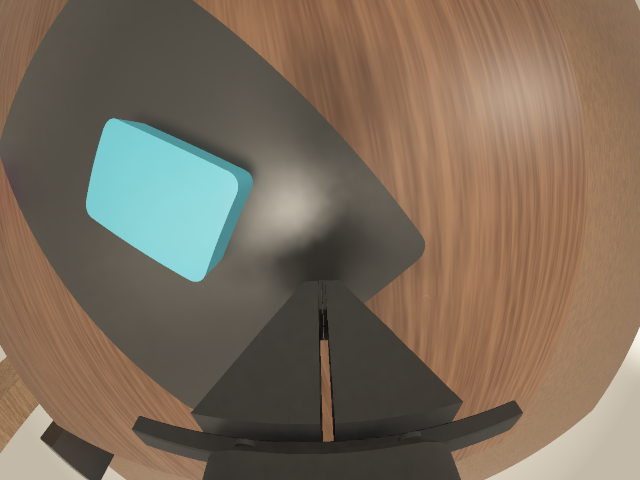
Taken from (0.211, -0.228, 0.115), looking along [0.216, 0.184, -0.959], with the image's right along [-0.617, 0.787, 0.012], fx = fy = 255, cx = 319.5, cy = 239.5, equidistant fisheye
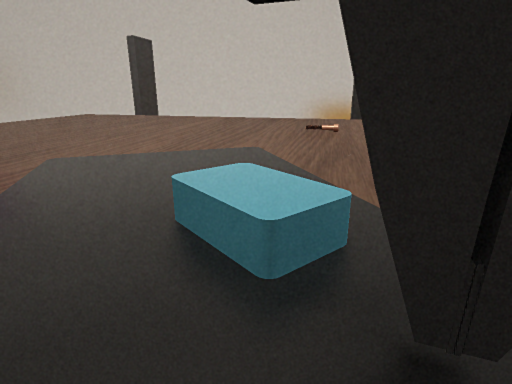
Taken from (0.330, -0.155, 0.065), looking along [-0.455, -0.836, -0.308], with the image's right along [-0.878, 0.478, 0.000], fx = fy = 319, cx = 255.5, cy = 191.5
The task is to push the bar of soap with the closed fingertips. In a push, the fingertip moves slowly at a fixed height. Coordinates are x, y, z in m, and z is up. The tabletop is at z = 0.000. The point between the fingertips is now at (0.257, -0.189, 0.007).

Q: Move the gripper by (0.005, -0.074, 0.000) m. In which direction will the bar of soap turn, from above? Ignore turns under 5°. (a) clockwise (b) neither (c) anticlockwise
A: b

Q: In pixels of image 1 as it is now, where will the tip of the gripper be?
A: (191, 211)

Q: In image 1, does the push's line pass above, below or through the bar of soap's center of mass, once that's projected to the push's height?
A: Through it

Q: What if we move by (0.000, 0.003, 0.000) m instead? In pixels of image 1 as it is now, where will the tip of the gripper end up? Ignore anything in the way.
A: (326, 298)

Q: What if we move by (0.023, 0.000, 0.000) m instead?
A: (293, 326)
